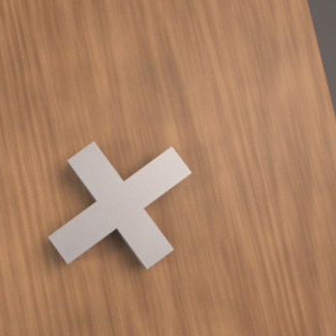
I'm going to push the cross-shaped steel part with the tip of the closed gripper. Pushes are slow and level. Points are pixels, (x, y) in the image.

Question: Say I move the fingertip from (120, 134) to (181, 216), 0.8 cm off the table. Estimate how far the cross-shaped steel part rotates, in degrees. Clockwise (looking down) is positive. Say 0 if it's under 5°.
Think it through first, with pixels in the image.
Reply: In the image, it goes mostly down.
The center of mass is at (118, 205).
The push's line passes right of the center of mass.
Pushing down, right of the center of mass, turns it clockwise.
Answer: 48
